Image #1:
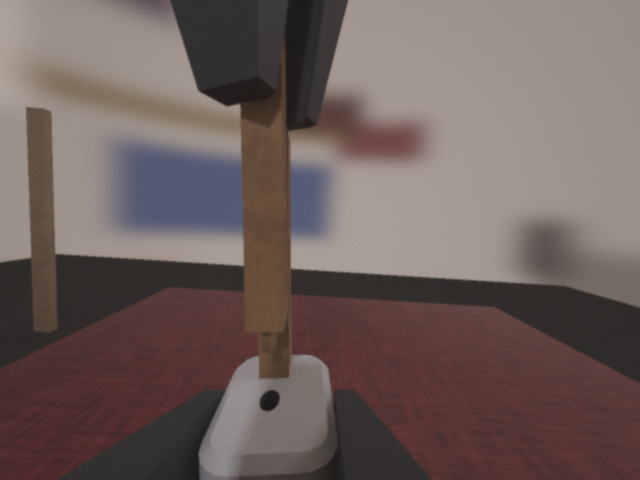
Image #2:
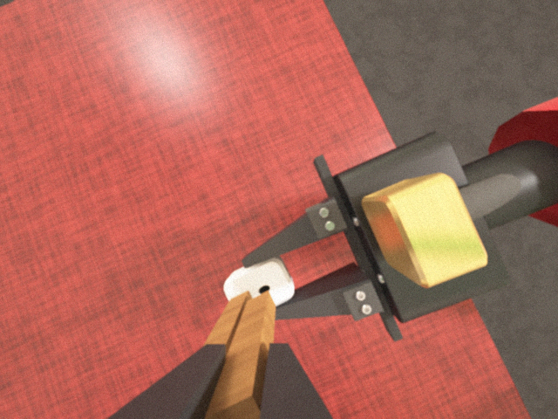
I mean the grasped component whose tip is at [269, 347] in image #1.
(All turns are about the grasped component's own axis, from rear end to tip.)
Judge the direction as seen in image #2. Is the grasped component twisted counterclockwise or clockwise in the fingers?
counterclockwise
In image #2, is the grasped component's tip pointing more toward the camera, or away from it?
away
